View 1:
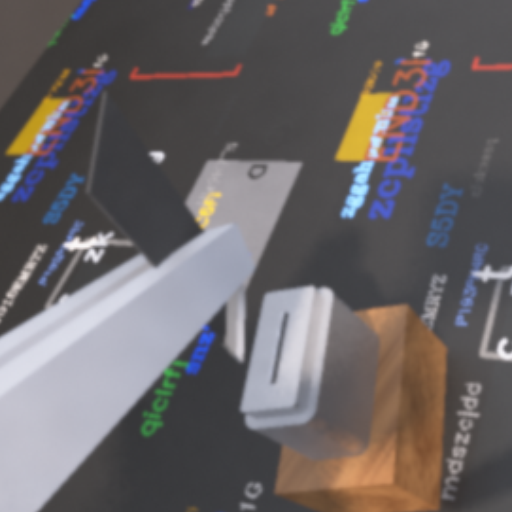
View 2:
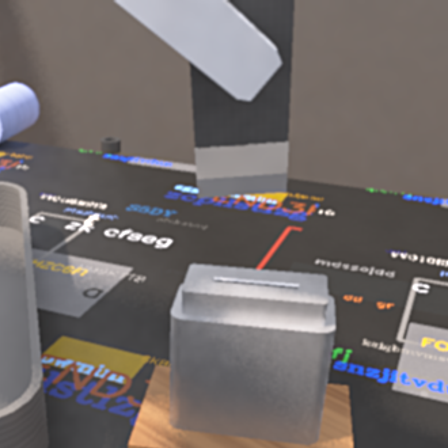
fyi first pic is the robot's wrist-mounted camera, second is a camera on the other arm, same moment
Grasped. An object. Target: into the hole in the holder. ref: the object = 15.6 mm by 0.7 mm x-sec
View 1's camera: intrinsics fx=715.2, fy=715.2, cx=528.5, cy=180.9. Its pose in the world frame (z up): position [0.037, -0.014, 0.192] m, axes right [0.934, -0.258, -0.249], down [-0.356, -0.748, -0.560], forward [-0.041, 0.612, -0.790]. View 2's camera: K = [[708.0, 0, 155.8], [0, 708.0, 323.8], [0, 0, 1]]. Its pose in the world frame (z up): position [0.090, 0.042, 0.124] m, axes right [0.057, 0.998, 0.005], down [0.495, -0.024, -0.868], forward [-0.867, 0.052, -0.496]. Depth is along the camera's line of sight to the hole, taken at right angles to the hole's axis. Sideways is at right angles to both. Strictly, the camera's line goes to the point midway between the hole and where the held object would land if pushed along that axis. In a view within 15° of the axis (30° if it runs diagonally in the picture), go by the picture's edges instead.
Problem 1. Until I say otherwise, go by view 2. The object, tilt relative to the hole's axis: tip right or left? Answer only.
right
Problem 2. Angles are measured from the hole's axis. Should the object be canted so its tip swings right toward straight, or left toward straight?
Left
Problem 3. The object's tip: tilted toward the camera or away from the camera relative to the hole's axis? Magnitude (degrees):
away, 16°
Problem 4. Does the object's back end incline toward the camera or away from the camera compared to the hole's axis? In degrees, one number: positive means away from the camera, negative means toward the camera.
-16
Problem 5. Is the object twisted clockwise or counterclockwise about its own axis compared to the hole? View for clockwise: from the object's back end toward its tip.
counterclockwise
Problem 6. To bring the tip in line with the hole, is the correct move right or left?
right
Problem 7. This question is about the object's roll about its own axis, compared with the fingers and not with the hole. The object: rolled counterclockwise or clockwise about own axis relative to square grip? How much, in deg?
counterclockwise, 2°
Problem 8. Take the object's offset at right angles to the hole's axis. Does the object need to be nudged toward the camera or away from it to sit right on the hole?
Away from it
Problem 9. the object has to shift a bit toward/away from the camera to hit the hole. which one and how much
away, 3.9 mm
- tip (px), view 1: (242, 323)
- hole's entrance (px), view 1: (279, 346)
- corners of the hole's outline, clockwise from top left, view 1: (282, 312), (288, 311), (275, 382), (269, 383)
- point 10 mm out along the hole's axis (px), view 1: (253, 328)
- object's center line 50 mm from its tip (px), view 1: (130, 182)
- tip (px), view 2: (241, 194)
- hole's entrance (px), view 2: (255, 283)
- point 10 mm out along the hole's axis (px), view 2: (259, 235)
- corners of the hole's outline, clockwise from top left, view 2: (214, 277), (298, 285), (298, 288), (213, 280)
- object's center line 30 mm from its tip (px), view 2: (240, 25)
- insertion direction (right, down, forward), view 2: [0.00, 0.87, 0.50]
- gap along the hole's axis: 1.92 cm
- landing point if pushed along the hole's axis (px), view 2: (235, 290)
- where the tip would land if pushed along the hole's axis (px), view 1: (293, 360)
